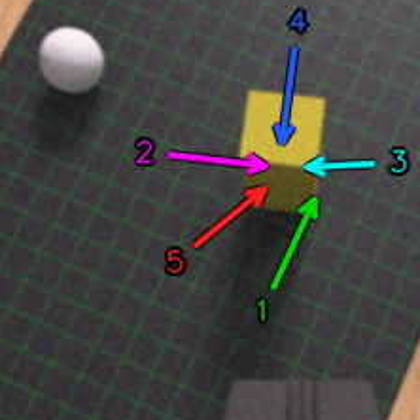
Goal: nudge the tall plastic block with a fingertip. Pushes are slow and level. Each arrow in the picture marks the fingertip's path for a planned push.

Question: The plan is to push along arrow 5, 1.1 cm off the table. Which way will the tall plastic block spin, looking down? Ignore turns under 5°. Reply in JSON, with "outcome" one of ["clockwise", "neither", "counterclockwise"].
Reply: {"outcome": "neither"}
